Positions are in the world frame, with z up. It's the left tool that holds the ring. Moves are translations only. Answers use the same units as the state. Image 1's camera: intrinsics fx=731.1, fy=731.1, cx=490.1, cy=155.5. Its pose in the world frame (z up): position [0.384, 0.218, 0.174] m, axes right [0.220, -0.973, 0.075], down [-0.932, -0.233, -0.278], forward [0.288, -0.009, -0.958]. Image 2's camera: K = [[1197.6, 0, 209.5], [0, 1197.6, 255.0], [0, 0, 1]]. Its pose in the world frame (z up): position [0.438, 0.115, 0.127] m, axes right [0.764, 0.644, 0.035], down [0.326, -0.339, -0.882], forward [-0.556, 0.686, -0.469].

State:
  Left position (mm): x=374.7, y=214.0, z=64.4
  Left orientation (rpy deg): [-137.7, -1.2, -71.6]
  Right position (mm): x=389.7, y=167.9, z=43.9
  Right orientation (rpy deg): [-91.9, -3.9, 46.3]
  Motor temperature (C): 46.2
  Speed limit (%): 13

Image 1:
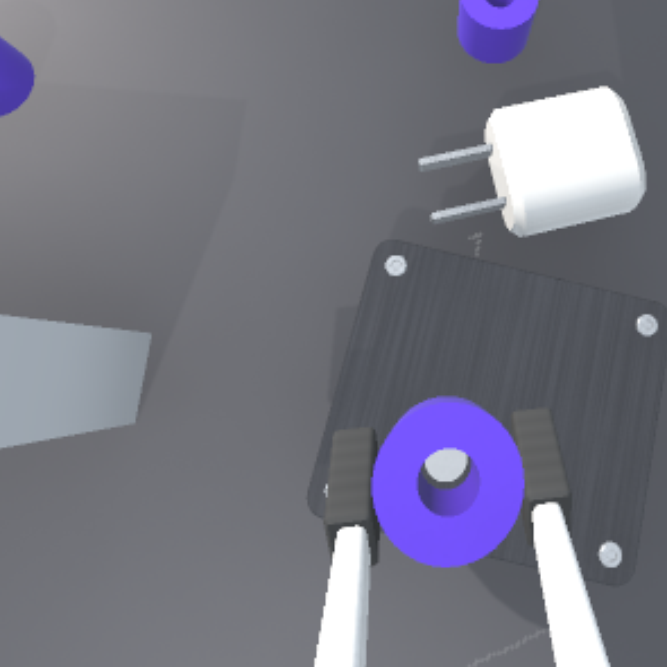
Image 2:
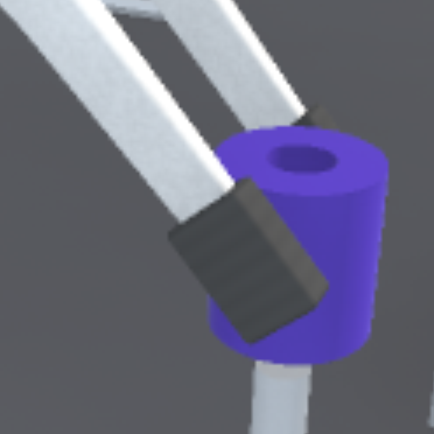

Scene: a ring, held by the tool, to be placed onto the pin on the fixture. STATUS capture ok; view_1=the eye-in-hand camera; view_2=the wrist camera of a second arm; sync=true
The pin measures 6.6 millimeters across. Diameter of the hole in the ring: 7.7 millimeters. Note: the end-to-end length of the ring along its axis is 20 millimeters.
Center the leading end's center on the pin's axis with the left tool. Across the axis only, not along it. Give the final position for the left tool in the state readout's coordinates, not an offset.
x=374.4, y=213.9, z=64.4
